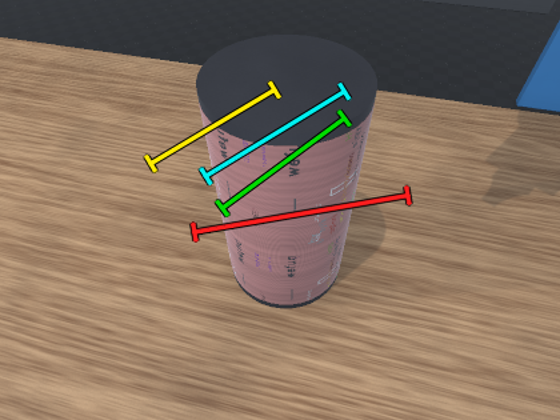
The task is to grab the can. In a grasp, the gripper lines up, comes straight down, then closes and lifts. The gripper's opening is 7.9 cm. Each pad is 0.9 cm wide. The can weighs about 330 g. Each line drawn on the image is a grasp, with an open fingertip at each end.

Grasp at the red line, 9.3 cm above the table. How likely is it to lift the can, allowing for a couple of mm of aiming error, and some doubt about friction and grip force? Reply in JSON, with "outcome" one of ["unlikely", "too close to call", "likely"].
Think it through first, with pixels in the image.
Open fingertips: [194, 232] and [407, 195]
Way in: clear.
Between the pads: nothing. They close 0.4 cm to the side of it.
Answer: {"outcome": "unlikely"}
